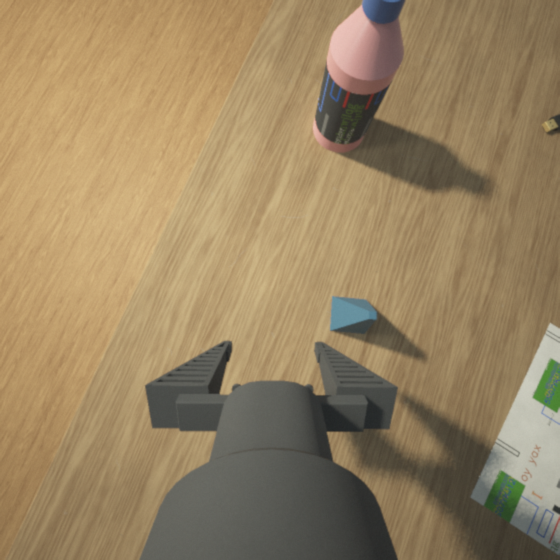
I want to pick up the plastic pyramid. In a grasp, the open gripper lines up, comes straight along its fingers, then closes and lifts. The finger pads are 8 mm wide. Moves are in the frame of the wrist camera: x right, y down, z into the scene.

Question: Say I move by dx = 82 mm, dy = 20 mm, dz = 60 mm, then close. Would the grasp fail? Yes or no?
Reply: Yes

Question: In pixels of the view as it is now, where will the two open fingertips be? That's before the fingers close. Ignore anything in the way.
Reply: (327, 349) and (388, 350)
